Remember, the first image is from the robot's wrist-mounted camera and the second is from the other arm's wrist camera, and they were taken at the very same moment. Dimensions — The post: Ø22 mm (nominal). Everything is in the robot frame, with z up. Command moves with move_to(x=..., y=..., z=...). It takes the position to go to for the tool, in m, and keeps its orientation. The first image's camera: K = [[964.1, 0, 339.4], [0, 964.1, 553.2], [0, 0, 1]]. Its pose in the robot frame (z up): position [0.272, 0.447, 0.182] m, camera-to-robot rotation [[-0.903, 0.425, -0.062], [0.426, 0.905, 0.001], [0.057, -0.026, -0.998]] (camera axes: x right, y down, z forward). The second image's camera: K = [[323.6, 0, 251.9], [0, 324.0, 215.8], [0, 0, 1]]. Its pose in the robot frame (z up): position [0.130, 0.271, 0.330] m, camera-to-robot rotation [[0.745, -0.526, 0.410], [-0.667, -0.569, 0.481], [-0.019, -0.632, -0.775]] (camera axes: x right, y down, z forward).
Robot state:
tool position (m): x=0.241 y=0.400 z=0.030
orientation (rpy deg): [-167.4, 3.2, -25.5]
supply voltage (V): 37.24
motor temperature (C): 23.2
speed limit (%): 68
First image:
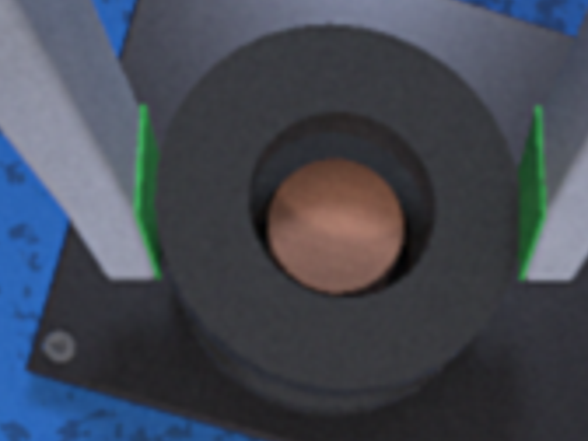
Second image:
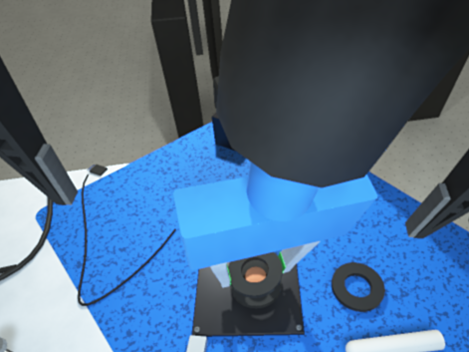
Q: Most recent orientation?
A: [-167.4, 3.2, -25.5]
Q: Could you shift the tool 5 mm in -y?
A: move_to(x=0.241, y=0.395, z=0.030)
